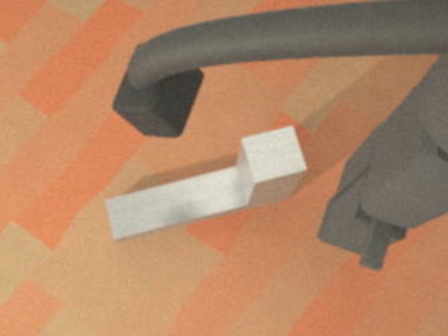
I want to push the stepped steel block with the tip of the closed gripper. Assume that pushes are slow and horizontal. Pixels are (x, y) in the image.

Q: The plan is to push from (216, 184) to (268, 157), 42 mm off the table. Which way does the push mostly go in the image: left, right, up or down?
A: right

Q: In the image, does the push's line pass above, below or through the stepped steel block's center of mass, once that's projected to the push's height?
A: Through it

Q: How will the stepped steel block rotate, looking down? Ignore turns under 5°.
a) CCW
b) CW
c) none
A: c
